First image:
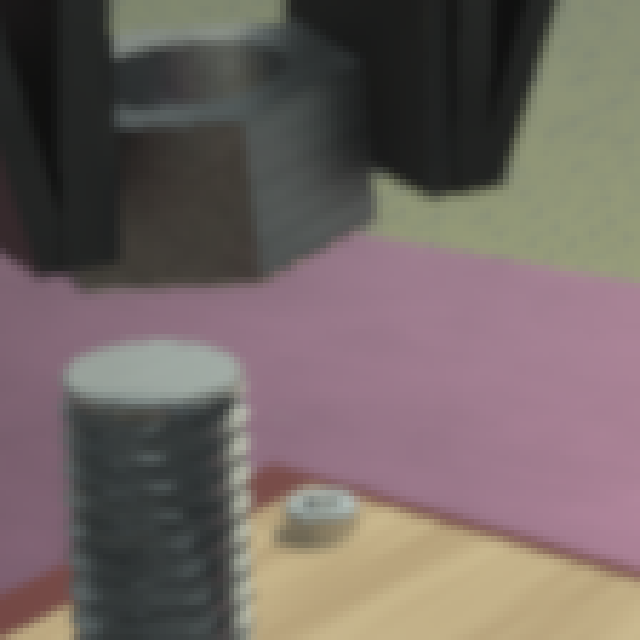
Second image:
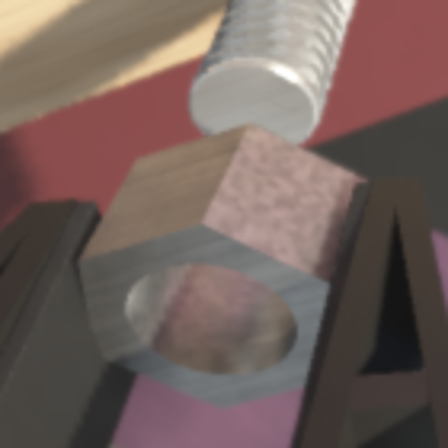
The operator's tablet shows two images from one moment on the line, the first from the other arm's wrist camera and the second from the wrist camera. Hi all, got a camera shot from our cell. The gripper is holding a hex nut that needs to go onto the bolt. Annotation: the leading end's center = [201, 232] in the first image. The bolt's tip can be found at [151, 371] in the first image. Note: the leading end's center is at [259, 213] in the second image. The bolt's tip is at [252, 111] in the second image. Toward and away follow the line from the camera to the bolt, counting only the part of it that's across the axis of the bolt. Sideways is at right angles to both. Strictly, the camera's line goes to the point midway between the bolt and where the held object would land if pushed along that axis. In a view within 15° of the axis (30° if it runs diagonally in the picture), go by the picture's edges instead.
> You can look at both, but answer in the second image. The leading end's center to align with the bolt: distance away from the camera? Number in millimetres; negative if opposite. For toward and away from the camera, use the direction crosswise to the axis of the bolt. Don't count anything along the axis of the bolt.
-1.3

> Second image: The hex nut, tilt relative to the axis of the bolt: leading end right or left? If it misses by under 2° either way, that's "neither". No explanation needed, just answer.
right

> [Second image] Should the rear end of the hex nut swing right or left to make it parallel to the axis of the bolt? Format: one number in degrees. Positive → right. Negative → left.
5
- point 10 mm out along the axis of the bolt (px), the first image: [143, 184]
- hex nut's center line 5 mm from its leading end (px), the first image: [189, 139]
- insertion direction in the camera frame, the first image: [0.03, 0.98, 0.17]
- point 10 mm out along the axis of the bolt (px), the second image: [213, 220]
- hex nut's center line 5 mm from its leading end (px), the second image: [232, 274]
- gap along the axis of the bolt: 7.7 mm
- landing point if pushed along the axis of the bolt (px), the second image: [286, 131]
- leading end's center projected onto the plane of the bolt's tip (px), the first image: [207, 376]
